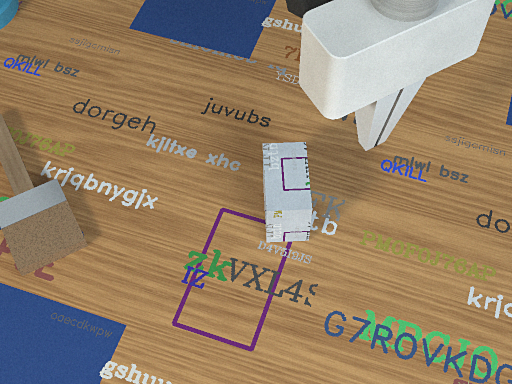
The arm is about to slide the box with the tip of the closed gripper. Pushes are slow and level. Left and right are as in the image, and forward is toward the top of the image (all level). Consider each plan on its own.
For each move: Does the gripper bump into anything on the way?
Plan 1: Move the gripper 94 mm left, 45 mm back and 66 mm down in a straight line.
Yes.
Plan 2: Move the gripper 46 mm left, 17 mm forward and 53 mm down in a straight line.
Yes.
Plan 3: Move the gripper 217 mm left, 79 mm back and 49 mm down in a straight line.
No.
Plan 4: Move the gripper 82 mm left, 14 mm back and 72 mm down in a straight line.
Yes.
